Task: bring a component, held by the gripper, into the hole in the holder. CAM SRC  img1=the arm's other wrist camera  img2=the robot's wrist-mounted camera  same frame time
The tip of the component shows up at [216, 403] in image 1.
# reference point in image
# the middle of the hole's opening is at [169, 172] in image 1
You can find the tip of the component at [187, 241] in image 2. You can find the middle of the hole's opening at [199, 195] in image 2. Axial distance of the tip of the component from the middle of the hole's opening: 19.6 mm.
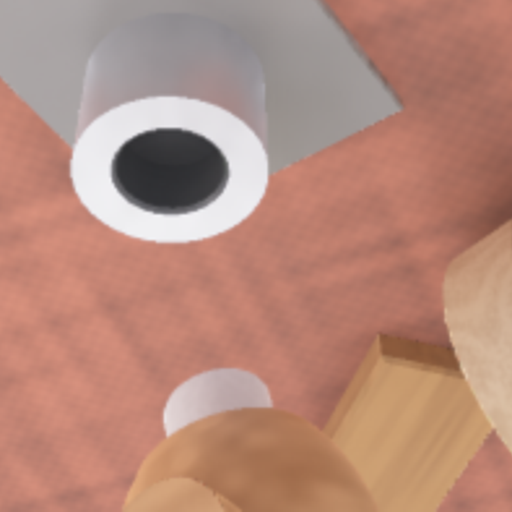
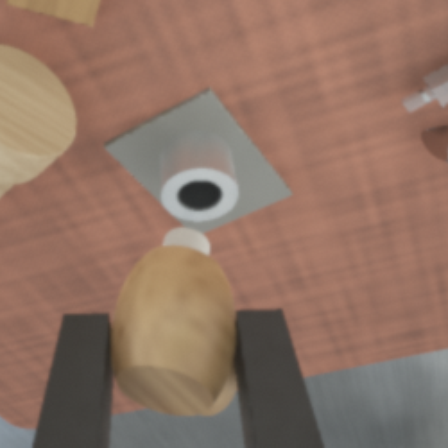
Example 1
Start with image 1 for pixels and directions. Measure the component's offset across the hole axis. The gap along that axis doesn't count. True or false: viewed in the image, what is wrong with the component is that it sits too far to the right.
True
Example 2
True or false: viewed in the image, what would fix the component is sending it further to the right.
False
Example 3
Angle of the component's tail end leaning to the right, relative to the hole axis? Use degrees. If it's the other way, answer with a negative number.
11
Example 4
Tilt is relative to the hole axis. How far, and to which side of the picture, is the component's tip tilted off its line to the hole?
11° to the left
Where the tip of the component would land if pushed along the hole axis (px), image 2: [182, 171]
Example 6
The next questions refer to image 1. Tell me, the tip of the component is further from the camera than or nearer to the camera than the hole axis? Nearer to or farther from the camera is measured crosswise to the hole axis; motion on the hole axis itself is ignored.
Further
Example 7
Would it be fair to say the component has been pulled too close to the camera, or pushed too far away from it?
pushed
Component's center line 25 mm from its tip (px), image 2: [167, 371]
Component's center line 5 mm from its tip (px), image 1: [227, 453]
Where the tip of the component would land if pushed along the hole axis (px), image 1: [216, 235]
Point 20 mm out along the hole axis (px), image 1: [160, 341]
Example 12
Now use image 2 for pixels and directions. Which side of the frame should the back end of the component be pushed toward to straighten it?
Right
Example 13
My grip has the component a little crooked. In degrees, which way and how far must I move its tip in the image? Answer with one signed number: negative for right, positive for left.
11°
